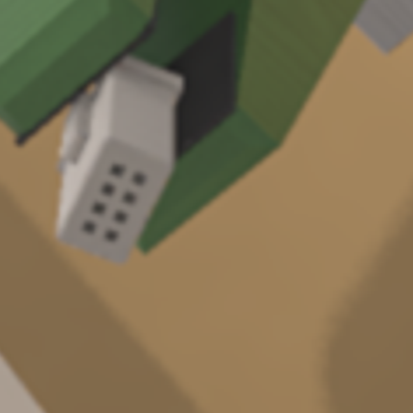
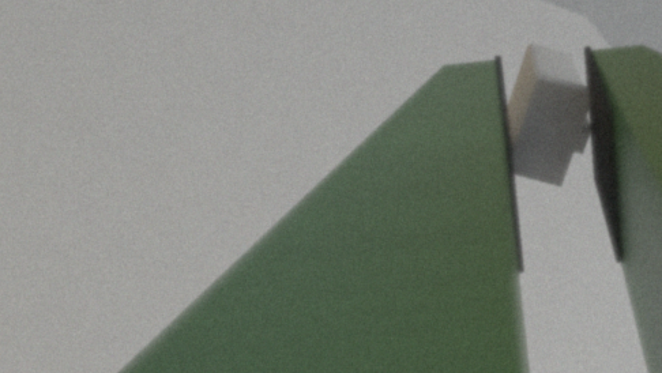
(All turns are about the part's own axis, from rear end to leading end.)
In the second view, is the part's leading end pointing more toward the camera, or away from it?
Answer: Away
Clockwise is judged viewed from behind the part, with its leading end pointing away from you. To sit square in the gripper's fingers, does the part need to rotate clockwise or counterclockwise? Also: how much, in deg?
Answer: 23° counterclockwise
